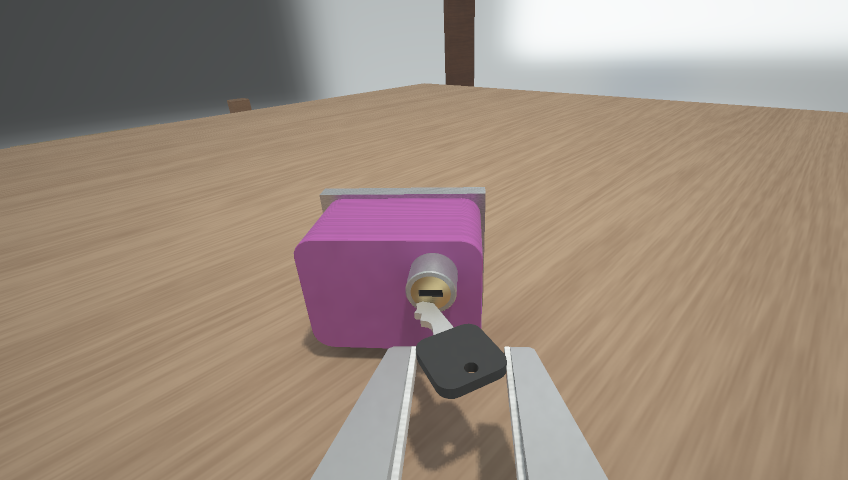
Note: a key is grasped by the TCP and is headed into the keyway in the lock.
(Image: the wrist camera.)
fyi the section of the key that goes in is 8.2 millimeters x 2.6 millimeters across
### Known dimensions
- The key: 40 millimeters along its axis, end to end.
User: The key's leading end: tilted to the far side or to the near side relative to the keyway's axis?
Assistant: far side
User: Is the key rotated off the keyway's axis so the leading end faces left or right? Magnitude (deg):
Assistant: left, 29°
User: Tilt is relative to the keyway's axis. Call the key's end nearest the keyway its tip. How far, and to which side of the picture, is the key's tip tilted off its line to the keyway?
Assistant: 29° to the left
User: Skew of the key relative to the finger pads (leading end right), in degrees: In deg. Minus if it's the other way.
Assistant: -30
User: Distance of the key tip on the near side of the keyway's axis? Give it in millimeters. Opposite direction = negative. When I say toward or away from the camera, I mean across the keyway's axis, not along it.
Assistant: -5.3
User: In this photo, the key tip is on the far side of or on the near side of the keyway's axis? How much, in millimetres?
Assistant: far side, 5.3 mm
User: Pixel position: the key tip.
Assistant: x=419, y=305
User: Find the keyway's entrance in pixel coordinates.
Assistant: x=430, y=293
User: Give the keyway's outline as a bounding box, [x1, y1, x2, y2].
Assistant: [418, 289, 442, 296]
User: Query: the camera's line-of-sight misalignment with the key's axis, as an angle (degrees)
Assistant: 40°
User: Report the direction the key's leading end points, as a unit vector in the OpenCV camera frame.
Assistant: [-0.43, -0.37, 0.83]
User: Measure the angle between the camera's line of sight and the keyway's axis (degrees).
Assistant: 37°
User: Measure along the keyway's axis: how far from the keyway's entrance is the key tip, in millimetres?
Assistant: 1.2 mm
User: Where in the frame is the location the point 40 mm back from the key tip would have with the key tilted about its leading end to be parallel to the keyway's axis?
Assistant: x=402, y=400
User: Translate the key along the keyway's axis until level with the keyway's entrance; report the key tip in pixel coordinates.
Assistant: x=420, y=303
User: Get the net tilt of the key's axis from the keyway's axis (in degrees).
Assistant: 30°
